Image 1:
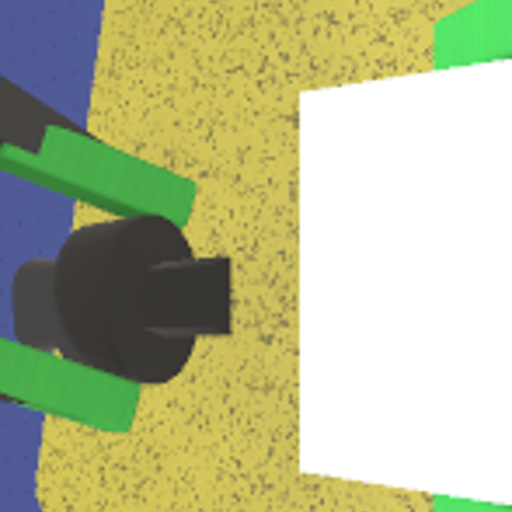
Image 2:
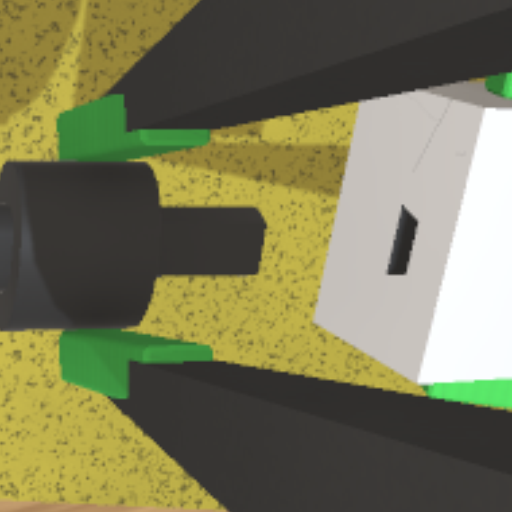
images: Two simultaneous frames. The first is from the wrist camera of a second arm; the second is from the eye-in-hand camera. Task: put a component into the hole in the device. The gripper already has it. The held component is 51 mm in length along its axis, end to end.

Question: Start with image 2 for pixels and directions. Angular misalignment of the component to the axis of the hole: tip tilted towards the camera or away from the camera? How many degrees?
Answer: 7 degrees towards

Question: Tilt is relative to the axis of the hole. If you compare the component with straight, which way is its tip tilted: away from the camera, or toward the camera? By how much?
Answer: Toward the camera, 7 degrees

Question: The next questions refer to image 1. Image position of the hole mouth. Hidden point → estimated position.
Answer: (359, 298)

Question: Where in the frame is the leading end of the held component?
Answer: (221, 295)

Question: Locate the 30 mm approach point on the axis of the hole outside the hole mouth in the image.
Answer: (184, 295)

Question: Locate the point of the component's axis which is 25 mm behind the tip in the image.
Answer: (122, 301)

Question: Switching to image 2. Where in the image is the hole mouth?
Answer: (403, 244)

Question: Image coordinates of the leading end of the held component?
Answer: (257, 245)

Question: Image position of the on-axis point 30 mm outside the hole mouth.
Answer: (208, 246)

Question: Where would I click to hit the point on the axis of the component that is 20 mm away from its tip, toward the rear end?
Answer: (106, 246)

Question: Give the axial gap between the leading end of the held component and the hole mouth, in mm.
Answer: 22.9

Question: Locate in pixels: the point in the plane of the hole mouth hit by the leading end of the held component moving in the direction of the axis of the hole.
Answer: (403, 243)

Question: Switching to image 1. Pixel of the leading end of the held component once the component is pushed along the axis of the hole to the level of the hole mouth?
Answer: (359, 297)
